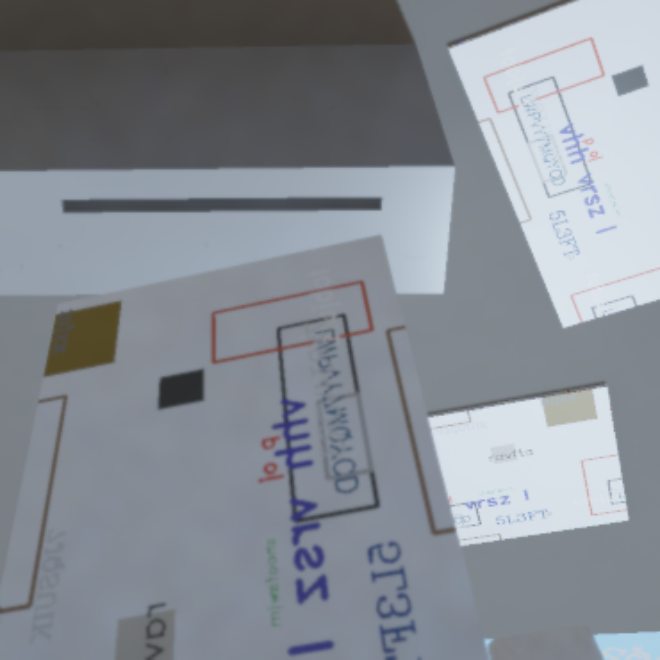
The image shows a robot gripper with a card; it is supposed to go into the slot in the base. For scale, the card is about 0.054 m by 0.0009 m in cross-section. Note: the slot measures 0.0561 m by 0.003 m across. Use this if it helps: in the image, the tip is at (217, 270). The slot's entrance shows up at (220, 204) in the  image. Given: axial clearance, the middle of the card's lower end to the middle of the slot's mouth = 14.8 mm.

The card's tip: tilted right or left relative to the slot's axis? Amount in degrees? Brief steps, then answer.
Tip at (217, 270)
50 mm back along its center line: (220, 571)
If it were straight, that would be at (201, 574)
The difference has a component of 19.3 px right
At about 8.78 px/mm, that's 19.3 / 8.78 = 2.2 mm
Its tail end leans asin(2.2 / 50) = 3° that way, so its tip points left
Answer: 3 degrees left
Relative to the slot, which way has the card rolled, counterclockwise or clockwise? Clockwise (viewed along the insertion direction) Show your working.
Across its tip, its midline runs from (67, 303) to (373, 237)
Matched to the slot, that would run from (59, 276) to (376, 265)
So it's rolled about 13° counterclockwise
Answer: Counterclockwise
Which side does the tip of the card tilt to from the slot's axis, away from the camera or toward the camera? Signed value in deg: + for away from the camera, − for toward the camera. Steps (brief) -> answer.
If it were straight, the card would be seen about 42° from end-on
It's seen about 41° from end-on
Its tail end leans 42 - 41 = 1° toward the camera, so its tip points away from the camera
Answer: +1
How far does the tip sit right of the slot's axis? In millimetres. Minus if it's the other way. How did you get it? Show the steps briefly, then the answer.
Tip at (217, 270), slot at (220, 204)
Gap along the axis ≈ 14.8 mm
Pushed straight in, it lands at (220, 212)
Its miss has a component of 0.5 px right
Scale that way ≈ 5.7 px/mm
Offset = 0.5 / 5.7 = 0.1 mm
Answer: +0.1
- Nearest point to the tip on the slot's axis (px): (217, 262)
